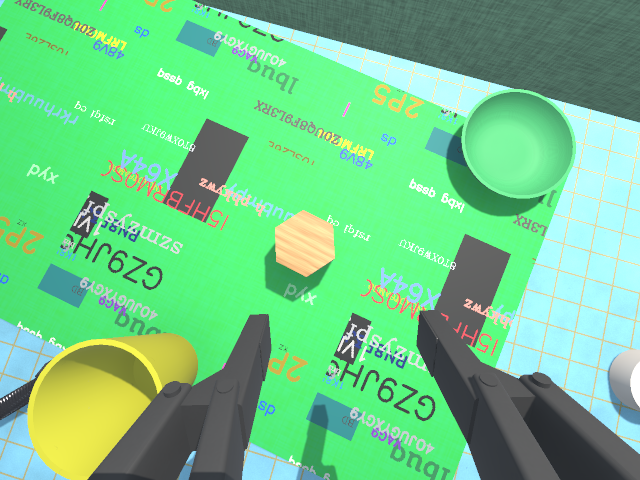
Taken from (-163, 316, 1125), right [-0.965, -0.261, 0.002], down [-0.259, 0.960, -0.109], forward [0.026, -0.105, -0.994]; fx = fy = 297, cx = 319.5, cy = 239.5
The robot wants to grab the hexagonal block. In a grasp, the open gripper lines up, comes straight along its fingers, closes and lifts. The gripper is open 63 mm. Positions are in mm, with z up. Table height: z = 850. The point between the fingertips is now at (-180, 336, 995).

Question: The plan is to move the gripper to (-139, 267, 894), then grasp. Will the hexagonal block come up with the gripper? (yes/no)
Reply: no

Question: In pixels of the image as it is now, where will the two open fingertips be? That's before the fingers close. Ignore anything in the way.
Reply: (265, 205) and (345, 204)

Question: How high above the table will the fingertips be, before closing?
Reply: 44 mm

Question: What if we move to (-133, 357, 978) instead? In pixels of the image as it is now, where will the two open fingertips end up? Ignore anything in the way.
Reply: (169, 341) and (300, 338)

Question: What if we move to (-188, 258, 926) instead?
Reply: (329, 200) and (421, 198)
